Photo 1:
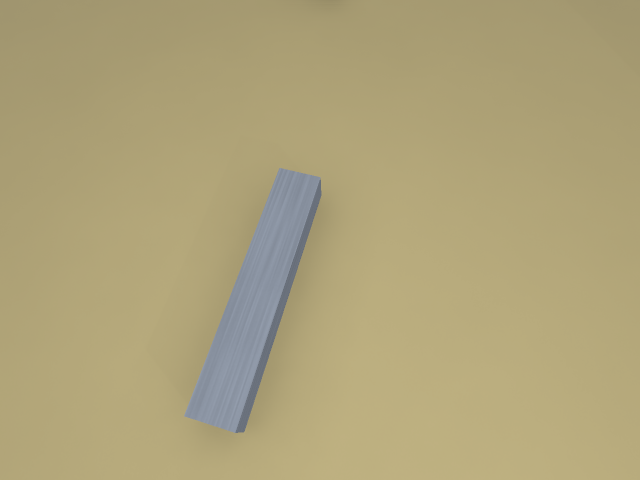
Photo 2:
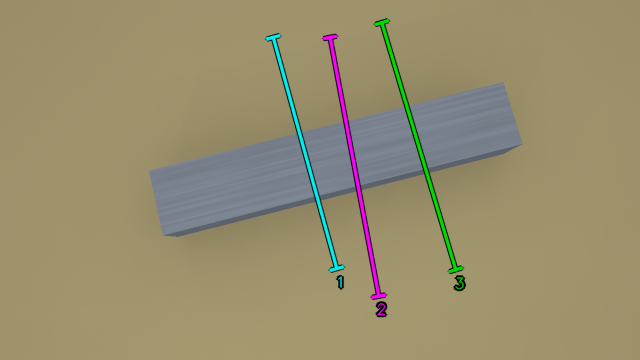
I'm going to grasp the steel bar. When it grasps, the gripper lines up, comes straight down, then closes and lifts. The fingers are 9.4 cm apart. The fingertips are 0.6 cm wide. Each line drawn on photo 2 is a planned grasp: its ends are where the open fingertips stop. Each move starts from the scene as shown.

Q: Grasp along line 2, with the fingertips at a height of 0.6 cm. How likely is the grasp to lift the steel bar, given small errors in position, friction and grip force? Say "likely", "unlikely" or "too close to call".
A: likely

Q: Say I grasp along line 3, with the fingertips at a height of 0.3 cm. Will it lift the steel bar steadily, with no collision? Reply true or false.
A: true
